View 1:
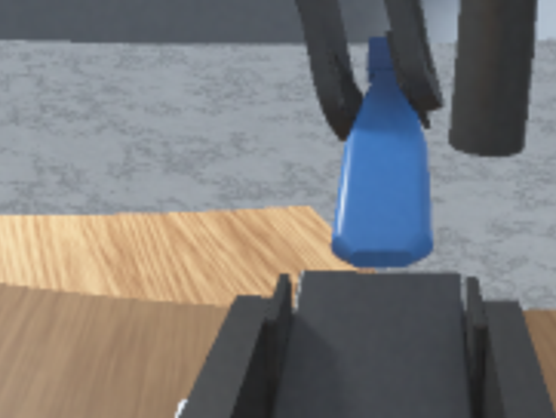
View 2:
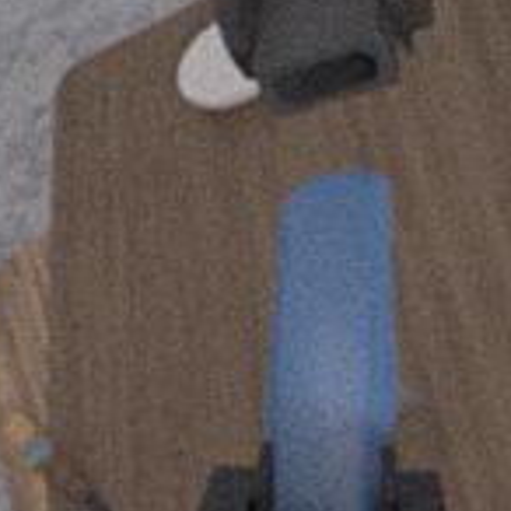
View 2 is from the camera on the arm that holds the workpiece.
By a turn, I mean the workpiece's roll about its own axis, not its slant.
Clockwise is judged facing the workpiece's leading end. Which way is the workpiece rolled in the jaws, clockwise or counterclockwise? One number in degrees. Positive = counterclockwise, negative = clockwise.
-20

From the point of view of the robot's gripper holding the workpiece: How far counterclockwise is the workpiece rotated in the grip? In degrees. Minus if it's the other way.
20

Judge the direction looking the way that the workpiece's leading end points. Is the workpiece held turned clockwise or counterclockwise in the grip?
Counterclockwise

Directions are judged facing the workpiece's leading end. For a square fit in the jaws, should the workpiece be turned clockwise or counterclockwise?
Counterclockwise
